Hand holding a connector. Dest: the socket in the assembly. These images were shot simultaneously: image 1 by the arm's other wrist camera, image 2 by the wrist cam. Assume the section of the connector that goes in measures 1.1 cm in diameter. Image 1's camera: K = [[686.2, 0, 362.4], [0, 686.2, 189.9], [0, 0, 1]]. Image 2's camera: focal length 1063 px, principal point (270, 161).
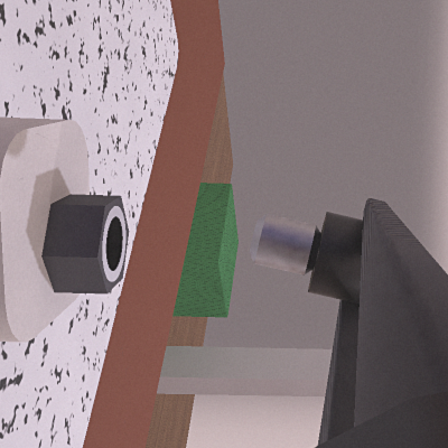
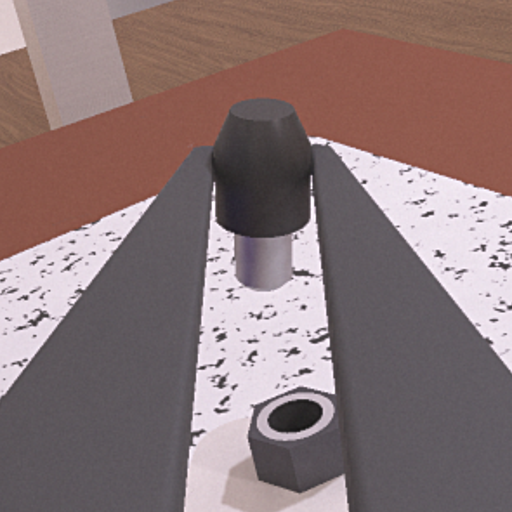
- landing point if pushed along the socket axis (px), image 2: (292, 403)
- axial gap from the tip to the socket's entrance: 27.9 mm
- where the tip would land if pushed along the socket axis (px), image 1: (121, 233)
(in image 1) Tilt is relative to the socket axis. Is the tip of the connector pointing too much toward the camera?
Yes
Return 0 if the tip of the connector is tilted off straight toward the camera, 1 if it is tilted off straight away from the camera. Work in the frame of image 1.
0
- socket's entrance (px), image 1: (114, 243)
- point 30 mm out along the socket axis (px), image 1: (261, 247)
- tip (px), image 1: (253, 237)
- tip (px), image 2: (263, 281)
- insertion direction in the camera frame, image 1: [-1.00, -0.03, -0.05]
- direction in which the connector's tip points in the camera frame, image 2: [0.01, 0.92, 0.39]
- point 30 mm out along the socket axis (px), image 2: (264, 283)
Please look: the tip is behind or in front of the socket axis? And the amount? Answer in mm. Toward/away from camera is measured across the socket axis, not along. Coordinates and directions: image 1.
4.1 mm behind
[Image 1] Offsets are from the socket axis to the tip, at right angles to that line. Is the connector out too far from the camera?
Yes
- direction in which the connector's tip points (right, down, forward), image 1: [-0.97, -0.23, -0.07]
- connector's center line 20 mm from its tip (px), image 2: (262, 187)
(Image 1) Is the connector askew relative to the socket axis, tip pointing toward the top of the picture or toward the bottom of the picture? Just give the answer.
up
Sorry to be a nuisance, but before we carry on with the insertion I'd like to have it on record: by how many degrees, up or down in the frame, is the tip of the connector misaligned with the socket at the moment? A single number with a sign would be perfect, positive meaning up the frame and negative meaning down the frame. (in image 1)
+11°
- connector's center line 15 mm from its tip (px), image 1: (322, 252)
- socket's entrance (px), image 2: (295, 416)
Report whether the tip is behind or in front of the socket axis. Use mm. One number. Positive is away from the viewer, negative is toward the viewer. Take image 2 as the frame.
+4.7
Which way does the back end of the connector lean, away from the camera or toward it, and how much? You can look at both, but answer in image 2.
Toward the camera, 3 degrees.
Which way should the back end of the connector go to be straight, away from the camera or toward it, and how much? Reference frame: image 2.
Away from the camera, 3 degrees.
